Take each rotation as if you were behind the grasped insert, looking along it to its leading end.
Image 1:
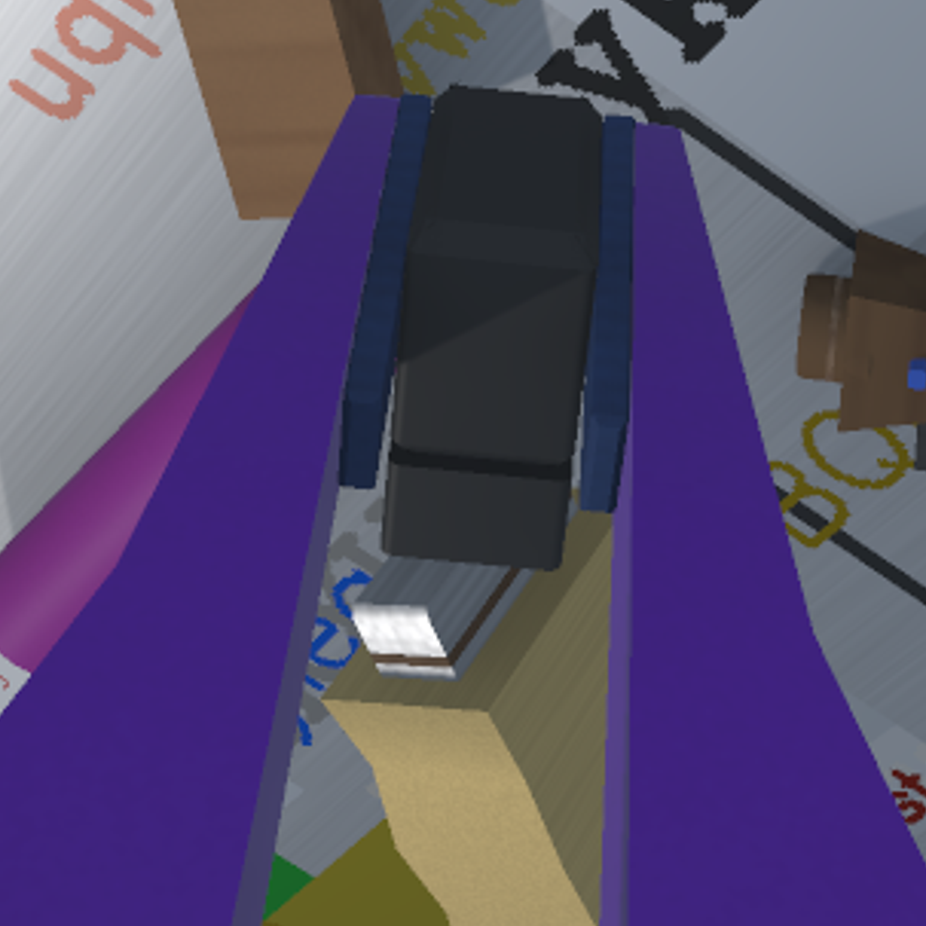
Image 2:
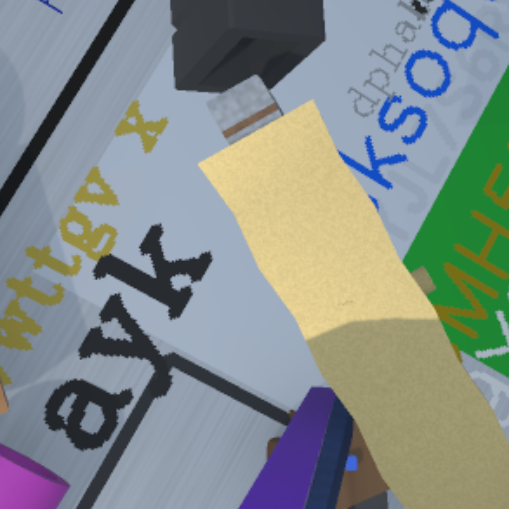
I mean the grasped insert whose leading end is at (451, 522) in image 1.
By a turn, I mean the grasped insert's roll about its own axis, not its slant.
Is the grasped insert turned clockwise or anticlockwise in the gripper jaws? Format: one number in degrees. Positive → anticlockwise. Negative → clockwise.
-5
